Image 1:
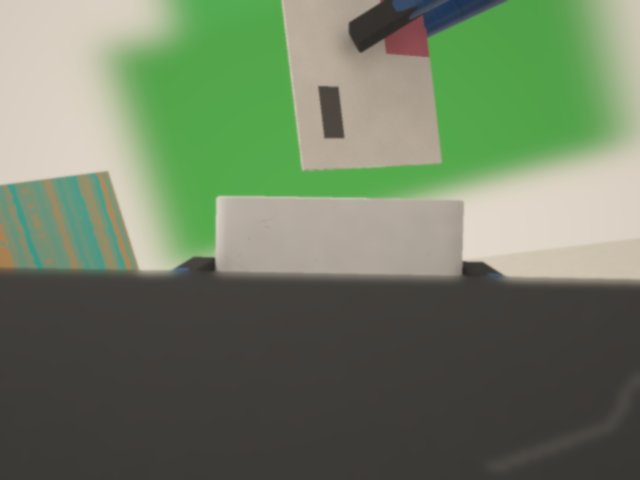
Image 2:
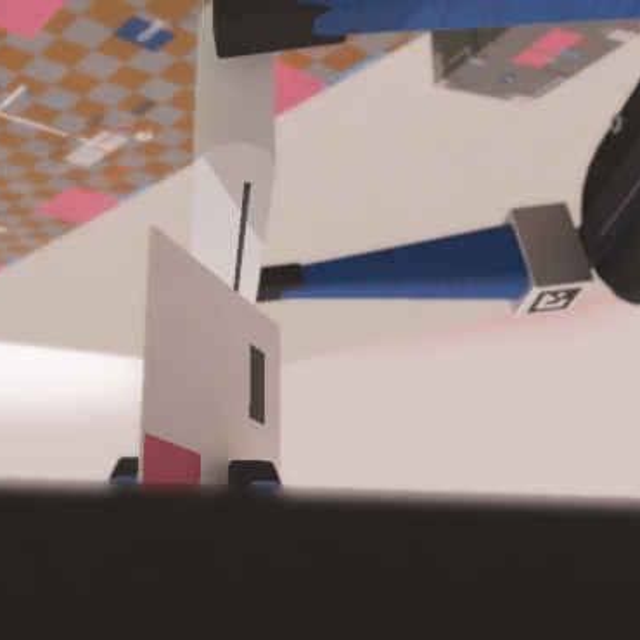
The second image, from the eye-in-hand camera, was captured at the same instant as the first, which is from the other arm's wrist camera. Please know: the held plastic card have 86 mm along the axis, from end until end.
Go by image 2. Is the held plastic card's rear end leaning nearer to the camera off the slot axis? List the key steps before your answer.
If it were straight, the held plastic card would be seen about 57° from end-on
It's seen about 65° from end-on
Its rear end leans 65 - 57 = 8° further from the camera, so its leading end points nearer to the camera
So: no
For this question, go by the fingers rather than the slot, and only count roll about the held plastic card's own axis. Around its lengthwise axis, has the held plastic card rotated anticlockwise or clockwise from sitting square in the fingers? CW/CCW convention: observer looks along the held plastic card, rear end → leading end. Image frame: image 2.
anticlockwise
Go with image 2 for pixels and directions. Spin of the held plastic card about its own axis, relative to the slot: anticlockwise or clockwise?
anticlockwise
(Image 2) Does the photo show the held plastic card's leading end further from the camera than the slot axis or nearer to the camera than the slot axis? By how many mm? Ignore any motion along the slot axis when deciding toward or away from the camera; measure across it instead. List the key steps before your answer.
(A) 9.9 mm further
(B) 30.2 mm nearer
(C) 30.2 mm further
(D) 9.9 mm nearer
Image 2: leading end at [224, 282], slot at [238, 264]
Image 1: leading end at [377, 166], slot at [347, 199]
Let g be the gap along the axis, d the offset away from image 2's camera, and s the offset to the right in image 2
s ≈ -3.1 mm
In image 2 it looks 3.6 mm out along the axis: 0.83 g + 0.56 d + 0.01 s = 3.6
In image 1 it looks 9.8 mm across the axis (right is positive): -1.0 d + 0.02 s = 9.8
Solving: g = 11.0 mm, d = -9.9 mm
So: D
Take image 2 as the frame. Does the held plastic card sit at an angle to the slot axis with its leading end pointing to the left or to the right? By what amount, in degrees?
0°
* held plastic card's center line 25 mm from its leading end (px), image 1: [368, 91]
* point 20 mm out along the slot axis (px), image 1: [348, 137]
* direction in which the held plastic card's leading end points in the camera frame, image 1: [0.12, 0.99, 0.02]
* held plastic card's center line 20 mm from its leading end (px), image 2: [222, 375]
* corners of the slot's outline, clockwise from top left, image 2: [243, 185], [250, 186], [235, 323], [229, 323]
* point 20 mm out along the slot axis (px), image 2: [238, 344]
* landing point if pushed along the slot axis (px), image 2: [224, 237]
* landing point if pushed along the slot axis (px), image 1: [376, 200]
